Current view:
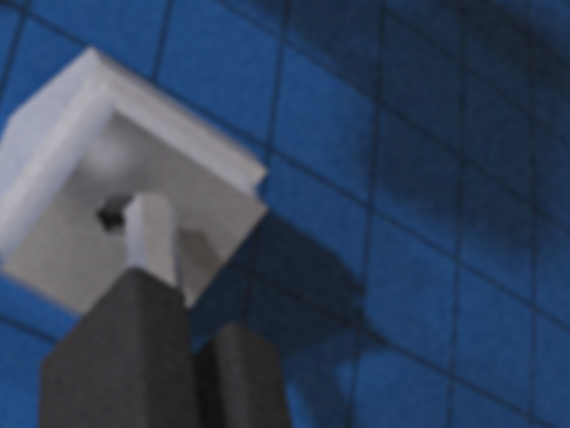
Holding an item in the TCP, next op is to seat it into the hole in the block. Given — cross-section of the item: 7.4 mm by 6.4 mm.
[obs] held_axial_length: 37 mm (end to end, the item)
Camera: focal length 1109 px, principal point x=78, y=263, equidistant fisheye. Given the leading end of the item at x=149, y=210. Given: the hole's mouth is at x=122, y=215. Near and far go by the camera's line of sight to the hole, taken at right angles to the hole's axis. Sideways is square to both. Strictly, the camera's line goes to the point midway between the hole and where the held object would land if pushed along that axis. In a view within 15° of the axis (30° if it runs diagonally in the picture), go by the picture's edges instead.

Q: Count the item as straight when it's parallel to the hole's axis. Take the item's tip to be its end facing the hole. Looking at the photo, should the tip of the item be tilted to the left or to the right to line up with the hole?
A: To the left.

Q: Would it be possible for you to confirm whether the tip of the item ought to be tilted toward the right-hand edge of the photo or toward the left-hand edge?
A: It ought to be tilted toward the left-hand edge.

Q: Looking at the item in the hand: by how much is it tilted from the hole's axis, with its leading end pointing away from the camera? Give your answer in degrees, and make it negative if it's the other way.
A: -7.3

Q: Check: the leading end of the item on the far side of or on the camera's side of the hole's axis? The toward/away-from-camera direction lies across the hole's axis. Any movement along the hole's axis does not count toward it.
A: camera's side

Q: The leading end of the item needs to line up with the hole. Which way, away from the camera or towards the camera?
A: away

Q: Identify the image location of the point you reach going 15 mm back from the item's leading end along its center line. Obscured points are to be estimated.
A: x=155, y=272

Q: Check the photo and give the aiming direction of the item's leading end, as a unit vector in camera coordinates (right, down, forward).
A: [0.00, -0.60, 0.80]

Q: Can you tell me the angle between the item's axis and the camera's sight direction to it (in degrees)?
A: 34.3°

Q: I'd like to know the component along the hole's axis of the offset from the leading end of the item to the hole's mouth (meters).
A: 0.007 m

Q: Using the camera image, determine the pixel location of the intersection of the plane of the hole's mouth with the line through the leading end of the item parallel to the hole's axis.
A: x=141, y=192
